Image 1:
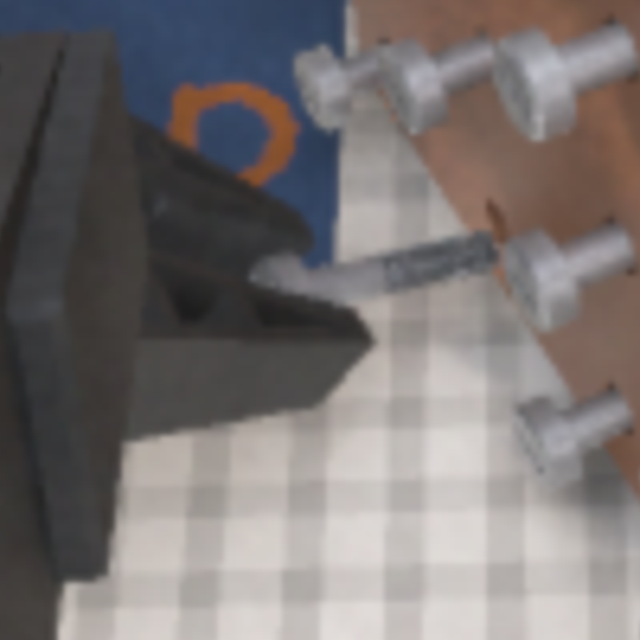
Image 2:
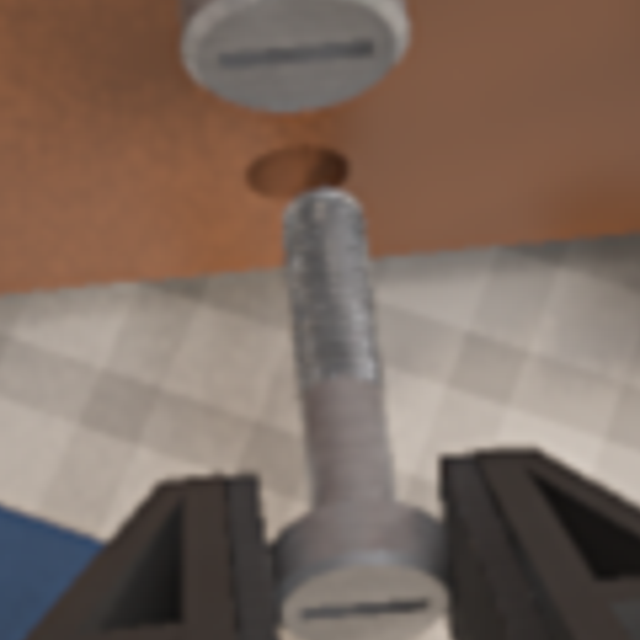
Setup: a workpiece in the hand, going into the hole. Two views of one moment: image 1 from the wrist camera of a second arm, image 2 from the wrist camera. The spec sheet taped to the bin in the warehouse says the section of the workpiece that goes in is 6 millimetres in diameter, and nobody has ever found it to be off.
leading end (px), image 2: [322, 217]
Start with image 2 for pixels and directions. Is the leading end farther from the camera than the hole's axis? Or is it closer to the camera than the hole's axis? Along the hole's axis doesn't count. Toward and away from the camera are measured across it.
farther
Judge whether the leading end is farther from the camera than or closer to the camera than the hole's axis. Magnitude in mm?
2.4 mm farther
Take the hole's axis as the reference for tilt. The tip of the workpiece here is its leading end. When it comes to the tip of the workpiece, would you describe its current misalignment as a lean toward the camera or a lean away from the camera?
Away
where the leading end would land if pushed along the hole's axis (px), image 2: [318, 188]
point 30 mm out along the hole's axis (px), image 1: [293, 311]
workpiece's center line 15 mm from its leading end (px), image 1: [388, 273]
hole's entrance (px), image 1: [498, 225]
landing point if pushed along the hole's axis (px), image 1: [504, 243]
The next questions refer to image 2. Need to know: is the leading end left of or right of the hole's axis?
right
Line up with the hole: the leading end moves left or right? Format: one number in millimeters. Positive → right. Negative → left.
-1.4
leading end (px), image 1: [488, 249]
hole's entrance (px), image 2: [297, 173]
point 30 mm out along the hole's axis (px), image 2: [342, 580]
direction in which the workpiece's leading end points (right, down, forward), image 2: [-0.09, -0.84, 0.53]
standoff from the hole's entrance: 2.3 mm
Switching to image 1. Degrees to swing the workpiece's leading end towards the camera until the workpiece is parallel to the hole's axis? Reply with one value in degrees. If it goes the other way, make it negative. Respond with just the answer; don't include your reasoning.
11
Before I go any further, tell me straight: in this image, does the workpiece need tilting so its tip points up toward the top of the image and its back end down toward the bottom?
Yes
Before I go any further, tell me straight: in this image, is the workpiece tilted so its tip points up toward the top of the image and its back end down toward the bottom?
No
